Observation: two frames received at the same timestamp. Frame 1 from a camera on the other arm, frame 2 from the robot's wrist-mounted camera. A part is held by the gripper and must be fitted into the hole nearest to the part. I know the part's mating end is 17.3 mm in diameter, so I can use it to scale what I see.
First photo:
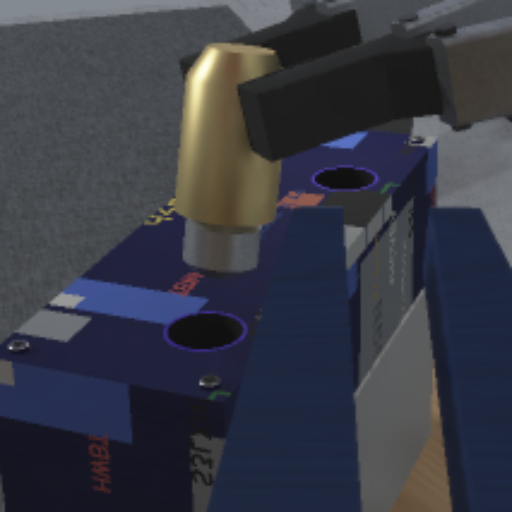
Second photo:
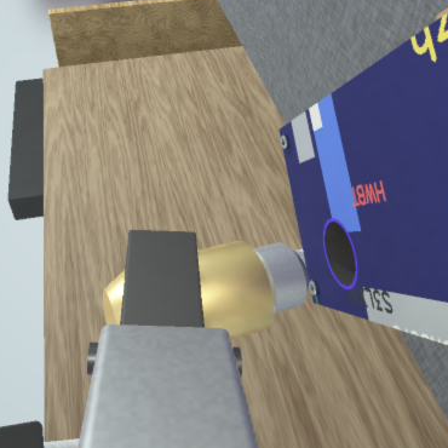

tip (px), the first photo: [219, 271]
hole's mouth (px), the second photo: [339, 253]
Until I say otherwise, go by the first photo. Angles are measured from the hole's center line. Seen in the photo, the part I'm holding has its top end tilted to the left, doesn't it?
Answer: No
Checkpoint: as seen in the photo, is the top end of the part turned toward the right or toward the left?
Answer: right
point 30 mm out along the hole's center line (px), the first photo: [199, 213]
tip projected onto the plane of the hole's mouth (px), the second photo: [346, 263]
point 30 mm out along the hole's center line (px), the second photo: [235, 270]
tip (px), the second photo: [295, 272]
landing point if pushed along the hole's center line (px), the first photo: [221, 326]
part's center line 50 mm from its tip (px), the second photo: [116, 320]
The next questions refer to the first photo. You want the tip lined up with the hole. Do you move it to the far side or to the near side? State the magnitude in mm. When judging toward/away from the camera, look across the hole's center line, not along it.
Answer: near side, 1.7 mm
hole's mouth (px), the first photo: [205, 331]
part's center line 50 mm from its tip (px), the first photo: [240, 55]
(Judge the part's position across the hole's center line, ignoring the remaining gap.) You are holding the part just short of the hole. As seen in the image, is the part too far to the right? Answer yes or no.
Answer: Yes
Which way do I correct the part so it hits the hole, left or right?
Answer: left
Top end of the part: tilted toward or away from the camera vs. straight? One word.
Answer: away
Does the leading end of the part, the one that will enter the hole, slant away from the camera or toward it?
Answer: toward
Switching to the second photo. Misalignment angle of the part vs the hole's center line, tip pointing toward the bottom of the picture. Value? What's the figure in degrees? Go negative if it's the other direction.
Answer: -4.6
